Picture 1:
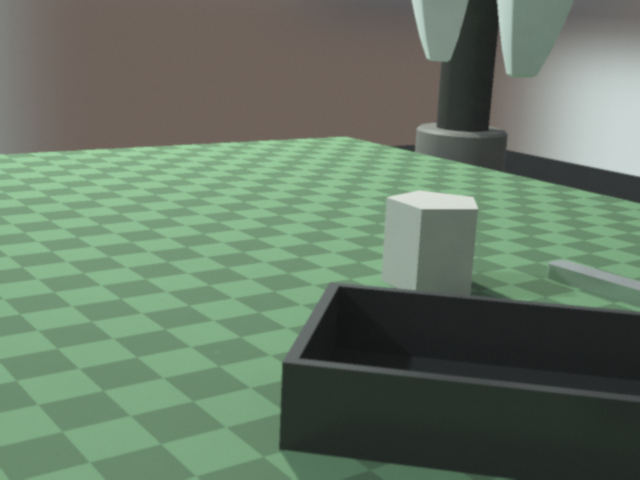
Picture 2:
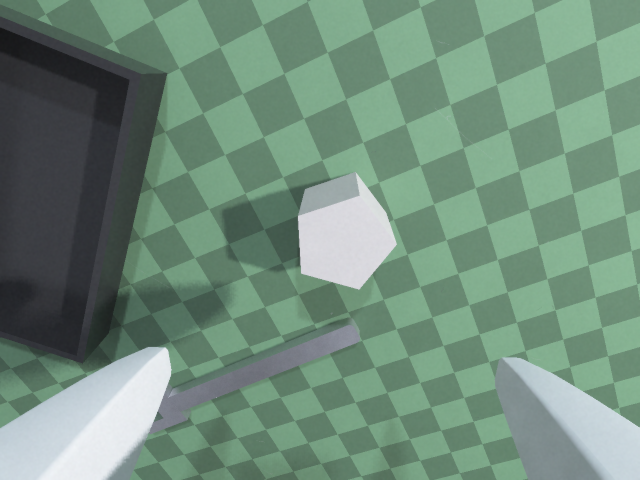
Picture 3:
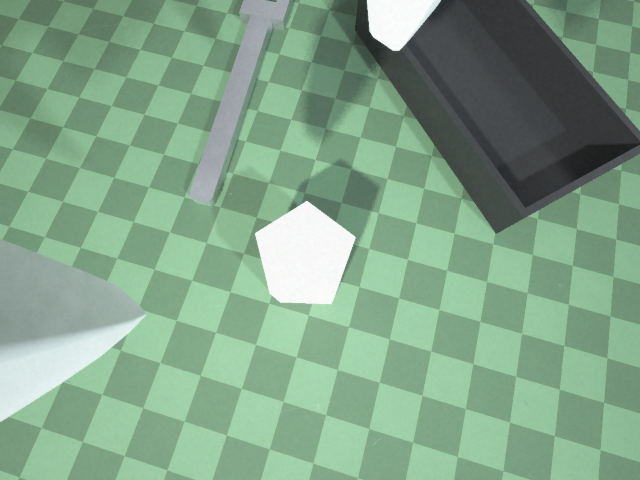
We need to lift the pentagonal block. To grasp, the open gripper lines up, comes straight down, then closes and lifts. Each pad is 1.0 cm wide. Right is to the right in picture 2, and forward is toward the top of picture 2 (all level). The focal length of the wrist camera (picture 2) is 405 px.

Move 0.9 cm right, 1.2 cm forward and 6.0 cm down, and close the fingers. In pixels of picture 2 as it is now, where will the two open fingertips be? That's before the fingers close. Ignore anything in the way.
[240, 245] and [472, 250]

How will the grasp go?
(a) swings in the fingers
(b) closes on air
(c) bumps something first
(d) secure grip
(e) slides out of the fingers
b

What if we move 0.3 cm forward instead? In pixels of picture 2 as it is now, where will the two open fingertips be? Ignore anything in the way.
[167, 353] and [497, 363]
